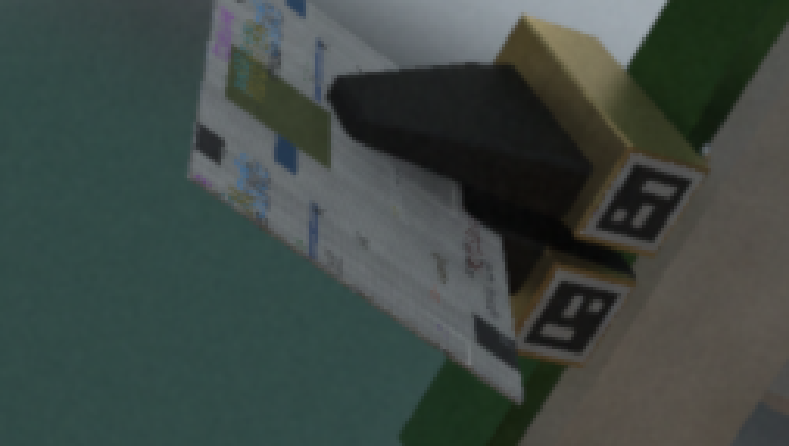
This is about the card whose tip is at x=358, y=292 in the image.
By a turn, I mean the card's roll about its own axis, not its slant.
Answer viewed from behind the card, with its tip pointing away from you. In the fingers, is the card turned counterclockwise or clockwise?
Counterclockwise
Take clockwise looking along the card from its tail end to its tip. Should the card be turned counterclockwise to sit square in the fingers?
No
